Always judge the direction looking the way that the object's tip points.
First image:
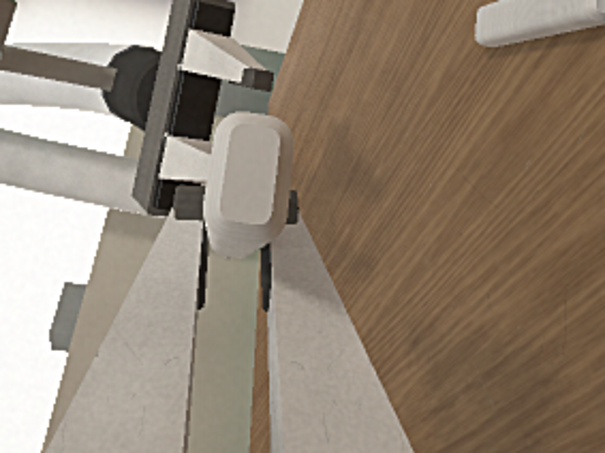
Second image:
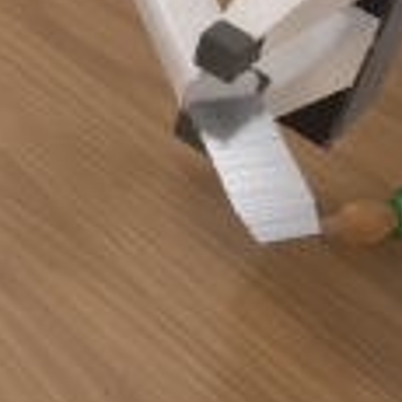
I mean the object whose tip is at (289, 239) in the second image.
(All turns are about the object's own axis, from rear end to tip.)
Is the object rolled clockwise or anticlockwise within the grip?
Clockwise
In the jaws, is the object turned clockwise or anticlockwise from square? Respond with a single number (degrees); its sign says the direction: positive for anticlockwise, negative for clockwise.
-6
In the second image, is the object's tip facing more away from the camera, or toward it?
Toward
